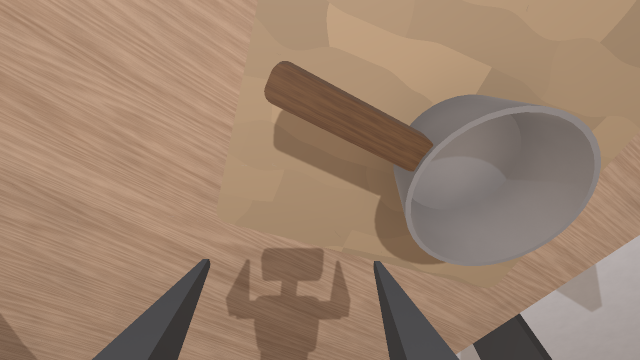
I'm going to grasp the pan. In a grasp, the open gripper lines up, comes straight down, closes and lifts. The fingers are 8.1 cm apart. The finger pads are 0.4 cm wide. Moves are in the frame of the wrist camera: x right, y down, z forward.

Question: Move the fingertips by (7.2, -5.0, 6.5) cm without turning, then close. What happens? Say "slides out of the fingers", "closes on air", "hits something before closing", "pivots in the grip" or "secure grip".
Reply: secure grip

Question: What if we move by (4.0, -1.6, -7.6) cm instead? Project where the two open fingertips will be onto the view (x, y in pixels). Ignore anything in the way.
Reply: (254, 291) and (615, 294)

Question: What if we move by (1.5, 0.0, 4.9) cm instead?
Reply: (261, 240) and (382, 241)

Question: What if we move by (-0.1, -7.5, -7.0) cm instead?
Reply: (93, 34) and (424, 44)

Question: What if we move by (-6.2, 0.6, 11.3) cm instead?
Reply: (190, 231) and (280, 233)
